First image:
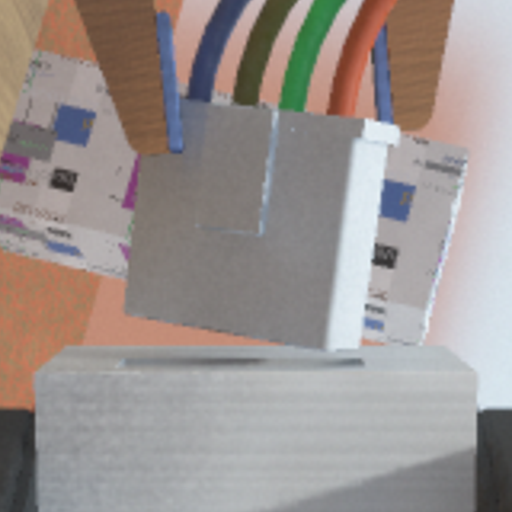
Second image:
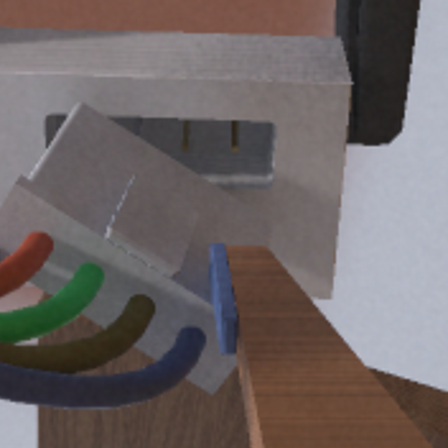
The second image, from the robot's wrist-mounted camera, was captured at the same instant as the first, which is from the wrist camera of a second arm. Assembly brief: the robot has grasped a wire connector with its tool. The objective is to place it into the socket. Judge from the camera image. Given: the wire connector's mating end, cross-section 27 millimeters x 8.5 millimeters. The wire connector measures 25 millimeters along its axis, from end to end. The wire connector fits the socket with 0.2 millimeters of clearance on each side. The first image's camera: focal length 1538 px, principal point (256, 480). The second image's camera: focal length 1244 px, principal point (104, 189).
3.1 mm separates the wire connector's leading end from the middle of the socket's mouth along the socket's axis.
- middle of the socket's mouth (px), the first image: (241, 362)
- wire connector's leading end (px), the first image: (238, 332)
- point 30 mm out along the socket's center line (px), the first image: (240, 85)
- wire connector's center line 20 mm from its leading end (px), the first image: (261, 153)
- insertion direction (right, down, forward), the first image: [0.00, 0.98, 0.19]
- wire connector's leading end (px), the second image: (159, 187)
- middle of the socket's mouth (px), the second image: (159, 152)
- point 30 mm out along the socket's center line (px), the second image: (143, 278)
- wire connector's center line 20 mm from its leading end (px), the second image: (125, 269)
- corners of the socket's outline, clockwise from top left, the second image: (44, 113), (277, 121), (272, 190), (46, 181)
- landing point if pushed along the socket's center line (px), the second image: (161, 176)
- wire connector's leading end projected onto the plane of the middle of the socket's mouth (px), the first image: (238, 359)
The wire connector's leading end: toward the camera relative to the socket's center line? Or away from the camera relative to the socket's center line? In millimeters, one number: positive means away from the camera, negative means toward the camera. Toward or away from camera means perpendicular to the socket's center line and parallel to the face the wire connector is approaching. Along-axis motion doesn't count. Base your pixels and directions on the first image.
3
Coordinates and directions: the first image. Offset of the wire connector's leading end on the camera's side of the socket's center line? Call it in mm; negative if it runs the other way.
-3
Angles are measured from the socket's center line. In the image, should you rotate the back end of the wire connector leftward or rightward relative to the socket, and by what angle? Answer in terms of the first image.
Leftward, 7.4°
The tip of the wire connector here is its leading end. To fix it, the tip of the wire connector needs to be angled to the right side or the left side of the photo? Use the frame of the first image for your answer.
It needs to be angled to the right side.
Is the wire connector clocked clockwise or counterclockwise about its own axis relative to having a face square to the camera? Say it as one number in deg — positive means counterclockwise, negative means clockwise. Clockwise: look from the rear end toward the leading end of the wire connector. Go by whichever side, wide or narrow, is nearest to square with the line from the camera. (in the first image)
-29.3
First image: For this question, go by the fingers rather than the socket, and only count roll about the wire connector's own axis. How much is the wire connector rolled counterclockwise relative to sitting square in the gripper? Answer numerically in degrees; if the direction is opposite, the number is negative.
-29.5
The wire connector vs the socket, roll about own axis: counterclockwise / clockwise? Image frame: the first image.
clockwise
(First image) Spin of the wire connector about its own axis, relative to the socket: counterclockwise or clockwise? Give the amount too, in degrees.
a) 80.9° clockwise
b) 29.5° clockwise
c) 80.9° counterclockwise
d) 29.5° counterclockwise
b
